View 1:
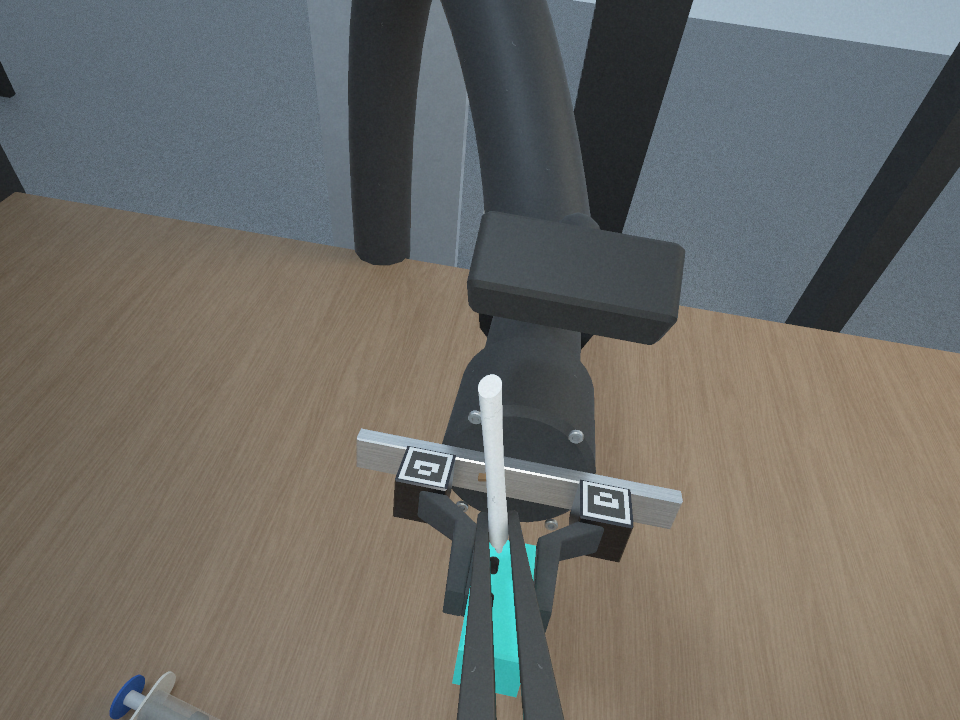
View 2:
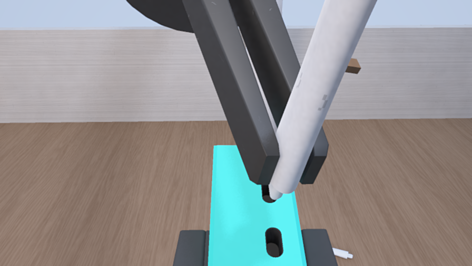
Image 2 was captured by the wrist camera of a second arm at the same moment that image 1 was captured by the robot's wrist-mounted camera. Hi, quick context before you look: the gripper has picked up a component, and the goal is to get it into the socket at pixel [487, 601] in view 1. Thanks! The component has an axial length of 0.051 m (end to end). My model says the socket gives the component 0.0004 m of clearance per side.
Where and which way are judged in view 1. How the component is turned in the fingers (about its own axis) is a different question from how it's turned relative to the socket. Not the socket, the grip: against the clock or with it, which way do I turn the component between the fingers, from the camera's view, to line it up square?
against
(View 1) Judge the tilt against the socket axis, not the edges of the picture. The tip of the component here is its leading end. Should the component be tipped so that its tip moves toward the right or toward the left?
Its tip should move toward the left.
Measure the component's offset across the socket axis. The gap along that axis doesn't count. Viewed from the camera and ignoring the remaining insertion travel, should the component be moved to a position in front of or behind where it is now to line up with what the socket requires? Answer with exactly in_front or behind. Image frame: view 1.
in_front
